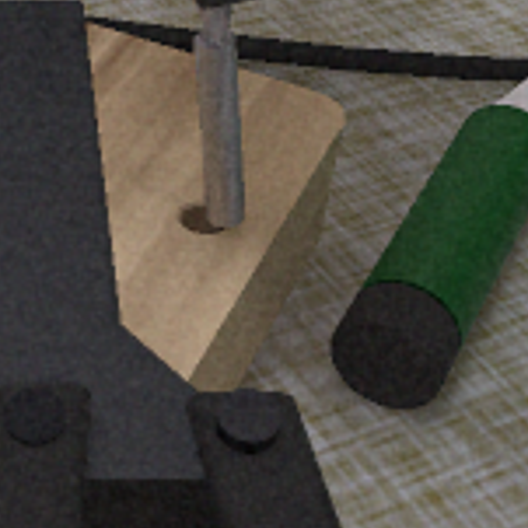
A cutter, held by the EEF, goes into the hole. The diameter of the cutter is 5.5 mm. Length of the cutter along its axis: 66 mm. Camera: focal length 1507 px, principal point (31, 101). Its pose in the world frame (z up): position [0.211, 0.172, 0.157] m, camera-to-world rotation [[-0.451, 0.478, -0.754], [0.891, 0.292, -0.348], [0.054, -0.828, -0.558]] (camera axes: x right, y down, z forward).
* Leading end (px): (226, 219)
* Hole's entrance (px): (202, 217)
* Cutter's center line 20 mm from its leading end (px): (218, 99)
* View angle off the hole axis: 52 deg
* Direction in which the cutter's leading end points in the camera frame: [0.12, 0.85, 0.52]
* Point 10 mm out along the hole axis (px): (210, 161)
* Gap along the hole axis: 2.0 mm
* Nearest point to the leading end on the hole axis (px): (204, 206)
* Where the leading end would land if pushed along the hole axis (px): (224, 230)
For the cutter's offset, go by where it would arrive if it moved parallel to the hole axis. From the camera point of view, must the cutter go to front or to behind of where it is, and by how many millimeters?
To behind, 2.1 mm
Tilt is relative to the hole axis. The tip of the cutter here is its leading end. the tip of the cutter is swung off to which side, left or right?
right
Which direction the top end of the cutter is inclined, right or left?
It is inclined to the left.
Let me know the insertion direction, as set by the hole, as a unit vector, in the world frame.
[0.00, 0.00, -1.00]
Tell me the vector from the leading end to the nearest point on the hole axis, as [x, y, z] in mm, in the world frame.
[-1.1, -3.8, 0.0]
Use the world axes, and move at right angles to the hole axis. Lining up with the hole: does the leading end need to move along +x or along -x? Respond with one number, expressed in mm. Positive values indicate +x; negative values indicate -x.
-1.1
